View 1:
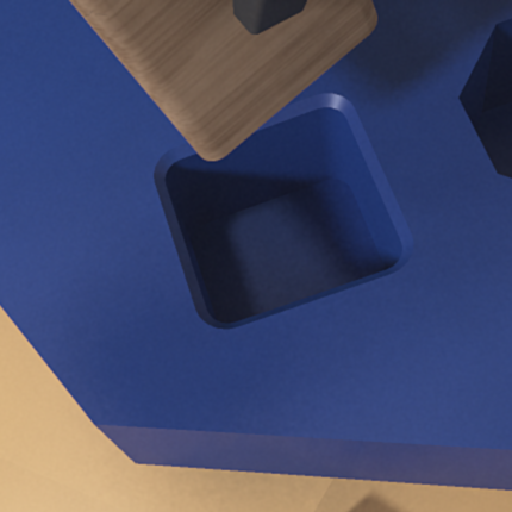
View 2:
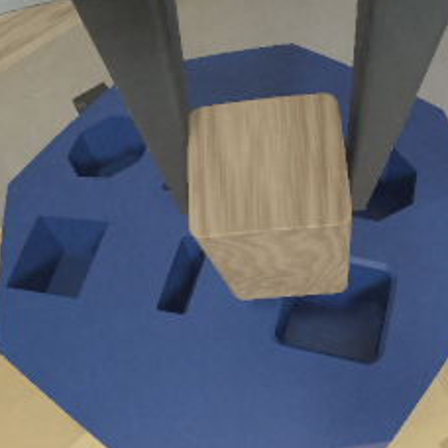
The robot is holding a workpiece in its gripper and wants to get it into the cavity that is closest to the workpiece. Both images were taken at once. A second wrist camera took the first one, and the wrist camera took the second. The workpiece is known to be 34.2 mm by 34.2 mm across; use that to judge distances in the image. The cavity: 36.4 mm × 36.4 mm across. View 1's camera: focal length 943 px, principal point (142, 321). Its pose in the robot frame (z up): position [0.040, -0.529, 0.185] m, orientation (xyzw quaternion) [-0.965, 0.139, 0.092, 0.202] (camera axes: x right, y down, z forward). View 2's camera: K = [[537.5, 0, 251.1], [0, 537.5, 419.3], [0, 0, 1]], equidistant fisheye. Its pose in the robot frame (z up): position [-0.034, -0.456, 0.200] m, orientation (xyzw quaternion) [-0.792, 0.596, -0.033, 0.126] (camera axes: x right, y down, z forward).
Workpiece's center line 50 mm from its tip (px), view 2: (266, 163)
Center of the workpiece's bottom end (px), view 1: (237, 33)
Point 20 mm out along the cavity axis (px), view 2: (337, 274)
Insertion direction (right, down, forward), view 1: [0.23, 0.36, 0.90]
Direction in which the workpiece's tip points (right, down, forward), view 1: [0.42, 0.29, 0.86]
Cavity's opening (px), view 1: (276, 206)
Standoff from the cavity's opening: 29.6 mm
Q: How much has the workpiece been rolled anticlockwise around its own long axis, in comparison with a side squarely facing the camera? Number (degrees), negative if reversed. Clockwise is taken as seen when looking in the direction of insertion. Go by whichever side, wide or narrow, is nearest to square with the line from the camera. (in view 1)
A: +9
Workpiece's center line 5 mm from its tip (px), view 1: (226, 15)
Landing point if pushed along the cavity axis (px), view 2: (290, 288)
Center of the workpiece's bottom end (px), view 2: (287, 243)
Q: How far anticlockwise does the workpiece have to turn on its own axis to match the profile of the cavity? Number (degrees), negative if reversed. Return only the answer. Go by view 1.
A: -16
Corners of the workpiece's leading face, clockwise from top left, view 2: (229, 199), (338, 189), (348, 292), (233, 301)
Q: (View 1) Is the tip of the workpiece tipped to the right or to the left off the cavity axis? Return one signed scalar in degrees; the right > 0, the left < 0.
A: +12
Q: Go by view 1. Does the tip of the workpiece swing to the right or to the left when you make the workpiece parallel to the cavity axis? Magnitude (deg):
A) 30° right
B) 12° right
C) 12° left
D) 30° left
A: C
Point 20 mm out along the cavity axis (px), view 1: (264, 149)
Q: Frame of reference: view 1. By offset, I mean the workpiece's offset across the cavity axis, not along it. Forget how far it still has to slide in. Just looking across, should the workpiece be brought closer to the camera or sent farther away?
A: closer
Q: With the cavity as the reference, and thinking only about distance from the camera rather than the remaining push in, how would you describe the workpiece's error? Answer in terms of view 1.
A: Further from the camera than the target
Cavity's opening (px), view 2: (335, 302)
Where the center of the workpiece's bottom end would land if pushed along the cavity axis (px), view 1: (259, 132)
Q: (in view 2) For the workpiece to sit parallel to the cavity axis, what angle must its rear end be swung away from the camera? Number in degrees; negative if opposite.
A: +12
